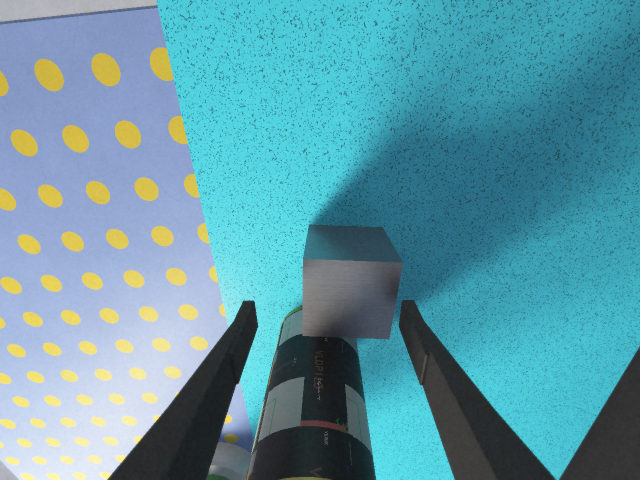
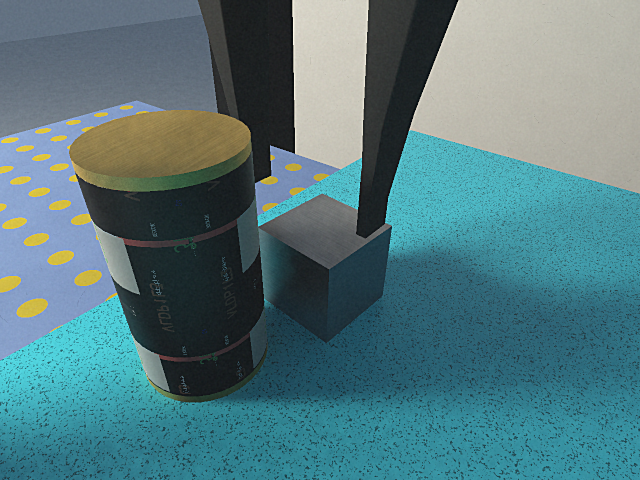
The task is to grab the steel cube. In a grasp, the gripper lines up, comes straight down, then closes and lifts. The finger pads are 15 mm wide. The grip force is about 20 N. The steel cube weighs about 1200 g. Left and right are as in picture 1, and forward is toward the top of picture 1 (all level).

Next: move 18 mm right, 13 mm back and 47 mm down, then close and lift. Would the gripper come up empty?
No

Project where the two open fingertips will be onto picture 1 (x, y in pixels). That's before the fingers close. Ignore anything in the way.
(299, 285) and (405, 285)

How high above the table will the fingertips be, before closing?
17 mm
